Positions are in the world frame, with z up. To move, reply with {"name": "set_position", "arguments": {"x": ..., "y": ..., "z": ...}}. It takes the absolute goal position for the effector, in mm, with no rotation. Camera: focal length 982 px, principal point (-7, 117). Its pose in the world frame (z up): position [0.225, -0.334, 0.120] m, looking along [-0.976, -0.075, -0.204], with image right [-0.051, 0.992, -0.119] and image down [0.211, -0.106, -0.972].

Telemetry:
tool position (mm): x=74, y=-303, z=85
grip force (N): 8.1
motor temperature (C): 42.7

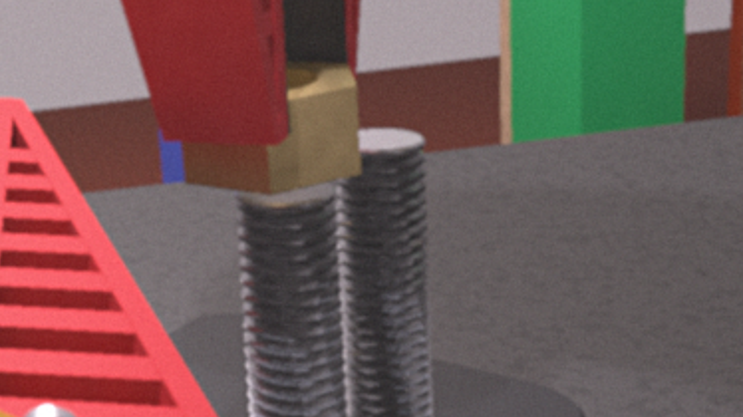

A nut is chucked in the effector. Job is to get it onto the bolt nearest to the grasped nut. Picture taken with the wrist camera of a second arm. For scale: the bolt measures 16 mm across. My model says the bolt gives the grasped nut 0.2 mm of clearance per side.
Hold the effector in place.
{"name": "set_position", "arguments": {"x": 74, "y": -303, "z": 85}}
